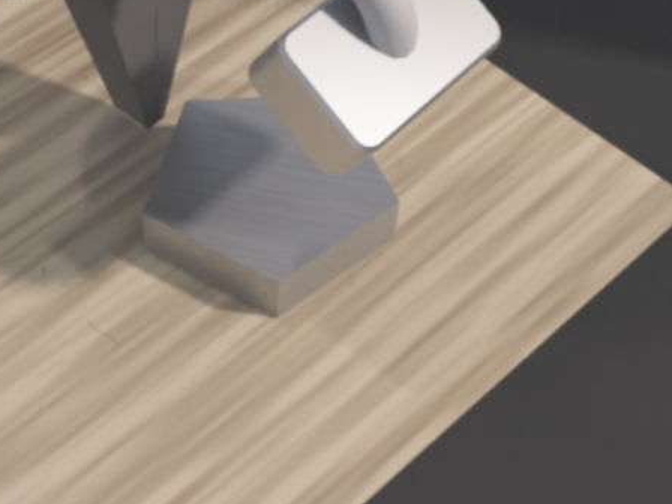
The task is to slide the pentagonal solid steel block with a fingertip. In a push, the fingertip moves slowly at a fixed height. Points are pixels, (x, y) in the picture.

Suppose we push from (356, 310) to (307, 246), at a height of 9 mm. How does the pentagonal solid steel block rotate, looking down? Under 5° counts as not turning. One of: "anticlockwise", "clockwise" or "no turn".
no turn
